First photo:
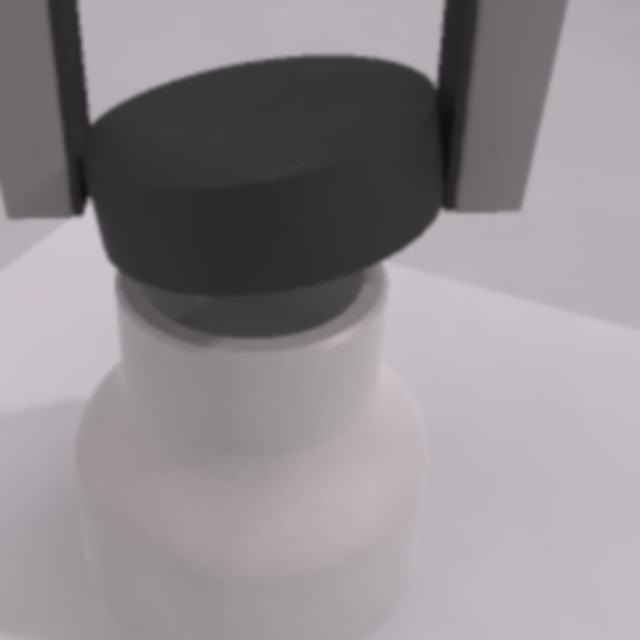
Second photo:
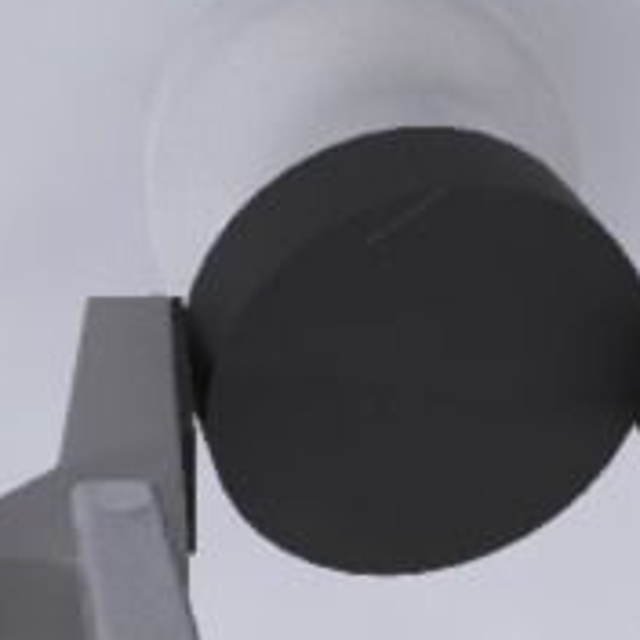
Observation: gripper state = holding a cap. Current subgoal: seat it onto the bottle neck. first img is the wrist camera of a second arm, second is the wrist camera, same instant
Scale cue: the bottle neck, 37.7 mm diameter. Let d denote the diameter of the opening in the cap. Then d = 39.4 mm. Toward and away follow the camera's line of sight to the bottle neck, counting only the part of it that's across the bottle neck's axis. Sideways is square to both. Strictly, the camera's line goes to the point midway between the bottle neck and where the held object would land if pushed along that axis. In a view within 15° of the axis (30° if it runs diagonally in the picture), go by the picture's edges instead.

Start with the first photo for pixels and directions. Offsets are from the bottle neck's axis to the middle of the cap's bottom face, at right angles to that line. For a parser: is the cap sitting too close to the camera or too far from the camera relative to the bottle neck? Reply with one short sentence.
It is too close to the camera.
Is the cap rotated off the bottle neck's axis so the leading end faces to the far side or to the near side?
Near side
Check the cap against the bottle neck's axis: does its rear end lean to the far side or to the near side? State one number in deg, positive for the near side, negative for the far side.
-5
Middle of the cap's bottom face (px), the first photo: [270, 210]
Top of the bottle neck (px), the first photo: [251, 270]
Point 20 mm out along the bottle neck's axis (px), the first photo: [252, 138]
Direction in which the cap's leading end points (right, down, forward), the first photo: [0.16, 0.87, 0.46]
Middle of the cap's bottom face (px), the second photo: [392, 325]
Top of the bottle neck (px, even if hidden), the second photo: [400, 300]
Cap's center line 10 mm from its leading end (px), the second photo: [421, 375]
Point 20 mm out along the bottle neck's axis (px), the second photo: [429, 382]
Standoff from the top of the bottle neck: 10.6 mm
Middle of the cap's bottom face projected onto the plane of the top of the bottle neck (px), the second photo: [378, 284]
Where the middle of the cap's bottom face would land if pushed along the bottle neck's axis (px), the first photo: [269, 278]
